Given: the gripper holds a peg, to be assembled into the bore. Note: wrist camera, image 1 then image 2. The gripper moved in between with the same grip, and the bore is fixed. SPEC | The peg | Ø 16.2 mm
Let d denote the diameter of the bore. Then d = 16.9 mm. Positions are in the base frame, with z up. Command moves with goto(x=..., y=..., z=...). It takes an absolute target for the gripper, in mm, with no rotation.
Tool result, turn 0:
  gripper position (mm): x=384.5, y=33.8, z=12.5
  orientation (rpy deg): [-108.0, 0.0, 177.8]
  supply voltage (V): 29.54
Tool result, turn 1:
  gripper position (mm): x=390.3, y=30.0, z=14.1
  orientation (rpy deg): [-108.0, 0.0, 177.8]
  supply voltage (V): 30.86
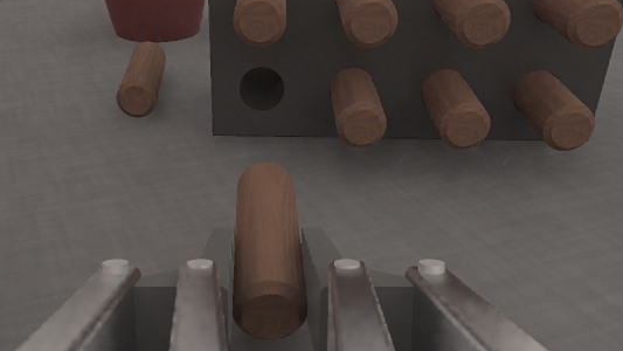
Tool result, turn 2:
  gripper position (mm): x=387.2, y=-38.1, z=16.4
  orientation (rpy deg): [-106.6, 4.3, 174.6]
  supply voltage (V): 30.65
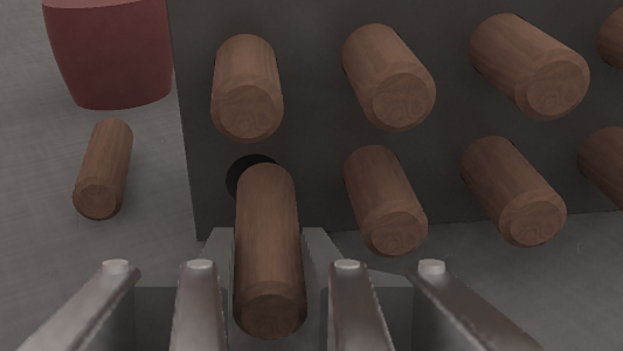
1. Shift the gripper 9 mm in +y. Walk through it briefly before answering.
Now at x=387.2, y=-38.1, z=16.4
Move by x=0.0, y=9.0, z=0.0
x: 387.2 + 0.0 = 387.2
y: -38.1 + 9.0 = -29.1
z: 16.4 + 0.0 = 16.4
Final answer: goto(x=387.2, y=-29.1, z=16.4)

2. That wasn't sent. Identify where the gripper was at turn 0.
x=384.5, y=33.8, z=12.5

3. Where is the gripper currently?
x=387.2, y=-38.1, z=16.4
